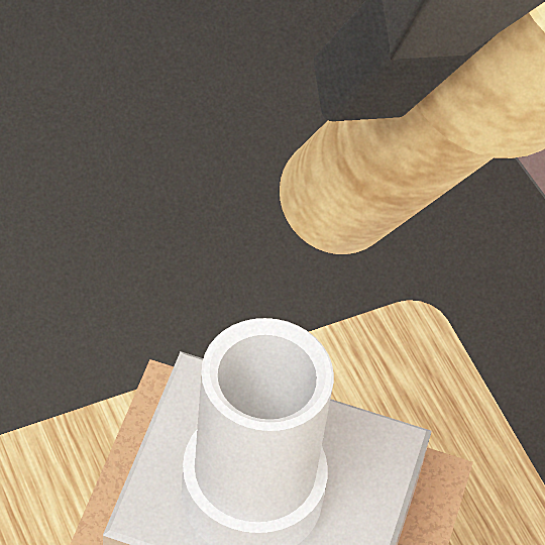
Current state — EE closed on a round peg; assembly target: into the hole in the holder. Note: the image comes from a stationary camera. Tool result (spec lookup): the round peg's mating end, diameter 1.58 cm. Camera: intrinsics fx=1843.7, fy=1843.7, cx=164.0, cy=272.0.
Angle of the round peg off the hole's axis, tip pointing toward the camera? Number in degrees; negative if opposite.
-19

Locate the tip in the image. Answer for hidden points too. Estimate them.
(334, 197)

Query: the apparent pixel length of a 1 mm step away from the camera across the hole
5.3

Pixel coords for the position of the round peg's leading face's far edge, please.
(346, 150)

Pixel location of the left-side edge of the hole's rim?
(218, 364)

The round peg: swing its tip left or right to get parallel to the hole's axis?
right

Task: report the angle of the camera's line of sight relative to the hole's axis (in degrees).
32 deg

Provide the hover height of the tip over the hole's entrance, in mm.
59.6 mm

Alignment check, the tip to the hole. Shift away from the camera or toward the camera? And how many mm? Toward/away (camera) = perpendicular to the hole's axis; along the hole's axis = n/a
away, 9.4 mm

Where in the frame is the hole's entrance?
(267, 371)

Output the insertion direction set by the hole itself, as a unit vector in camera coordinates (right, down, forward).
[-0.02, 0.57, 0.82]

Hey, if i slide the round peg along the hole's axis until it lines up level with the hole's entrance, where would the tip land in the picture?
(297, 427)

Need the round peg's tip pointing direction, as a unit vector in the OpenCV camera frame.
[-0.23, 0.23, 0.95]

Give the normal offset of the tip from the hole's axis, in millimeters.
11.1 mm
